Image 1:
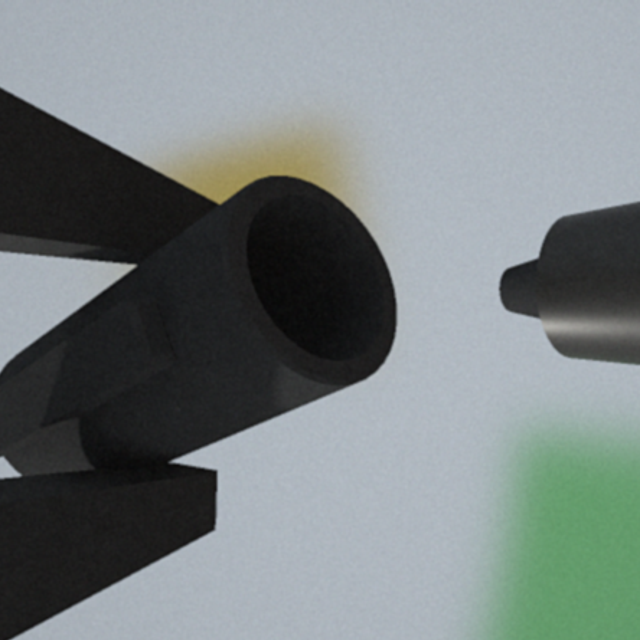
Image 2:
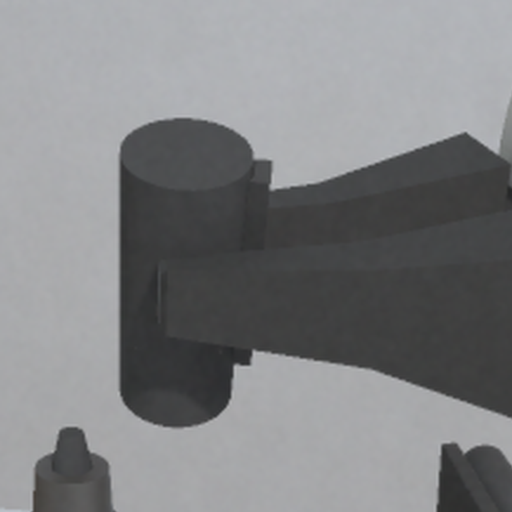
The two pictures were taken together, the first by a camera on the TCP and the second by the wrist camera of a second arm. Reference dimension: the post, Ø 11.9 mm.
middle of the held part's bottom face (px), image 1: (320, 276)
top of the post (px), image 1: (511, 289)
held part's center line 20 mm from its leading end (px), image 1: (167, 363)
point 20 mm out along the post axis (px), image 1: (334, 297)
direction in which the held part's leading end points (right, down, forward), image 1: [0.74, -0.31, -0.60]
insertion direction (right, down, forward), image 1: [0.78, 0.01, -0.62]
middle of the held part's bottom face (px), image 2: (175, 390)
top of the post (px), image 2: (71, 432)
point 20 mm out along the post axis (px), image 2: (68, 295)
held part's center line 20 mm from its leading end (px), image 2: (181, 272)
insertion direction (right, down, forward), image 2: [-0.03, 0.87, 0.49]
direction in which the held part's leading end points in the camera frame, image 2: [-0.04, 0.67, 0.74]
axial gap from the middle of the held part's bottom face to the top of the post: 6.2 mm
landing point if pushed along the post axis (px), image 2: (174, 431)
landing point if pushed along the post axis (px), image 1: (387, 272)
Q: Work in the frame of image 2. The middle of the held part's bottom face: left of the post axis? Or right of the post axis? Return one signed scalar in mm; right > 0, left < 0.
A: 14.6
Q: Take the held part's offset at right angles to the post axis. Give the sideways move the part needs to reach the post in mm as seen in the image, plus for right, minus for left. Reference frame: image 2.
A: -14.6 mm
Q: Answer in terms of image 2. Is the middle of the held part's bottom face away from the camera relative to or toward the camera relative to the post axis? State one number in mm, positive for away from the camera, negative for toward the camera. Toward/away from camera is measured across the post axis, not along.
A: 0.6
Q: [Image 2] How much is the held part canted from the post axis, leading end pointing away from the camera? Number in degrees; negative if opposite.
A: 19
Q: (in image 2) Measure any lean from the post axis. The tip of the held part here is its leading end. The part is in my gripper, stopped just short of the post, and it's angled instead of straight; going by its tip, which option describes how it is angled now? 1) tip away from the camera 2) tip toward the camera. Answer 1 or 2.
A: 1
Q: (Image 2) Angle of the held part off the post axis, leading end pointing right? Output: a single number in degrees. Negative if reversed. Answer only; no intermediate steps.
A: 0
